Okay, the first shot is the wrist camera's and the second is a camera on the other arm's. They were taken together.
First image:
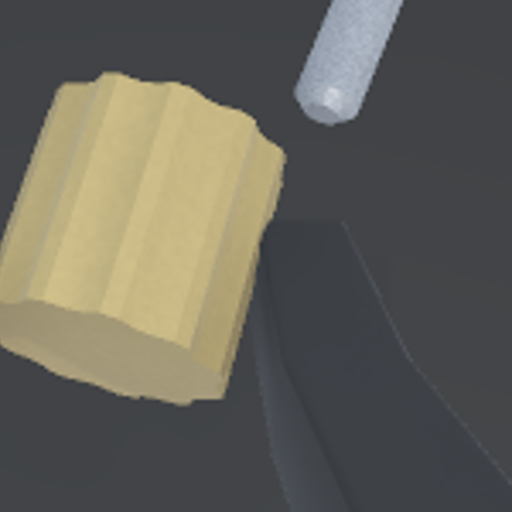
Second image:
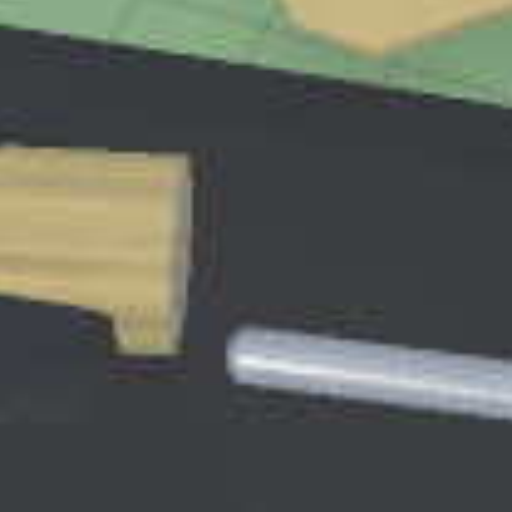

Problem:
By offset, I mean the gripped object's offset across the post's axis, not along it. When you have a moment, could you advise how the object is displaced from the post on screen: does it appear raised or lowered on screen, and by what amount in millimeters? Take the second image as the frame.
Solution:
Raised, 10 mm
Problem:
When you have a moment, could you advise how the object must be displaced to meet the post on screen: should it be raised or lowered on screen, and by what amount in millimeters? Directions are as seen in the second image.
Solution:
Lowered, 10 mm
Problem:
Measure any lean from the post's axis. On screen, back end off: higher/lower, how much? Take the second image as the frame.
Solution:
Lower, 4°
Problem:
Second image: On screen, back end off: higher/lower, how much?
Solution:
Lower, 4°
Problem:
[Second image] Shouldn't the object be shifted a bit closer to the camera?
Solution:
Yes
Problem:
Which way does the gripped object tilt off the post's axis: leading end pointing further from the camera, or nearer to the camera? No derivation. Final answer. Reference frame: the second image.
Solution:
Further
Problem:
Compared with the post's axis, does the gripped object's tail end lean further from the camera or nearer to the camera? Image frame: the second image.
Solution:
Nearer
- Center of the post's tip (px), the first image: (321, 113)
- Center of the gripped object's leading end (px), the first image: (166, 141)
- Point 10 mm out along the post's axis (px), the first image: (281, 210)
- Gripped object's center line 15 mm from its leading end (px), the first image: (117, 296)
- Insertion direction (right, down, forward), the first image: [0.40, -0.86, 0.31]
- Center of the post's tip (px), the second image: (229, 353)
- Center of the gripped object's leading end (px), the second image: (180, 255)
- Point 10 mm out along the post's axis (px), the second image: (136, 340)
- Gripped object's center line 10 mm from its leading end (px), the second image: (87, 250)
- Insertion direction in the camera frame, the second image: [0.99, 0.12, -0.08]
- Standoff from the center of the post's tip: 8 mm
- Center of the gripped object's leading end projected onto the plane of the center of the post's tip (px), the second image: (252, 265)
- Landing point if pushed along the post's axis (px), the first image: (199, 68)
